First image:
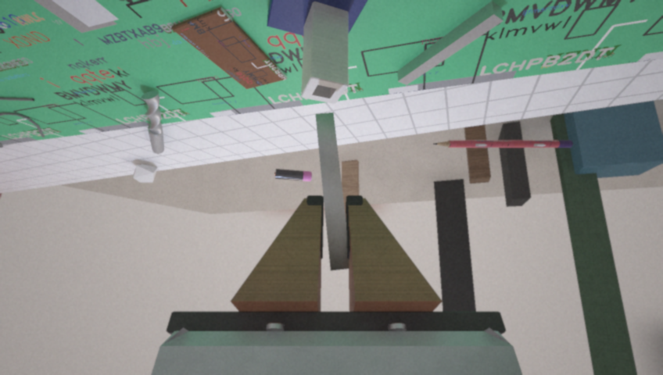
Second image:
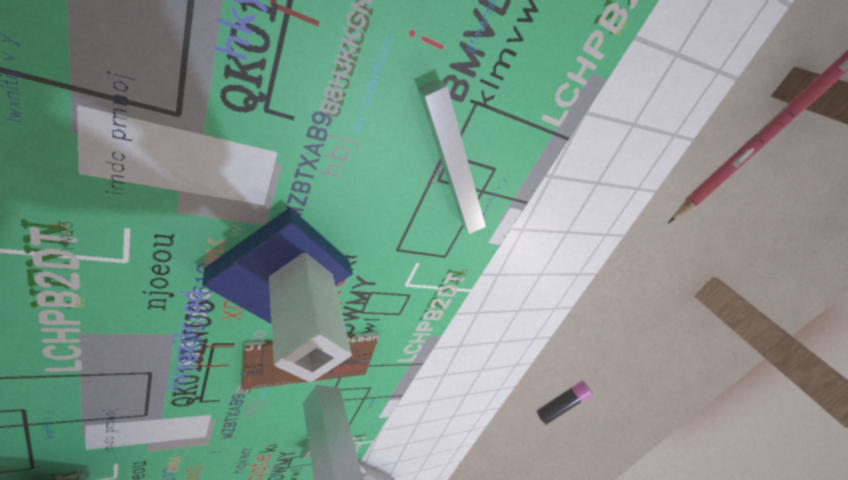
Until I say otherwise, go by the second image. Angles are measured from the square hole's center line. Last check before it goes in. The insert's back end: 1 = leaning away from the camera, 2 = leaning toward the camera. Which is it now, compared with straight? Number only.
2

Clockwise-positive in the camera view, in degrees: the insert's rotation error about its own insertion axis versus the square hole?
-20°

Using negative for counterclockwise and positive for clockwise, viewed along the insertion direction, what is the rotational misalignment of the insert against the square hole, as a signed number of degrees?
-20°

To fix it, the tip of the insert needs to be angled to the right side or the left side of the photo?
It needs to be angled to the right side.
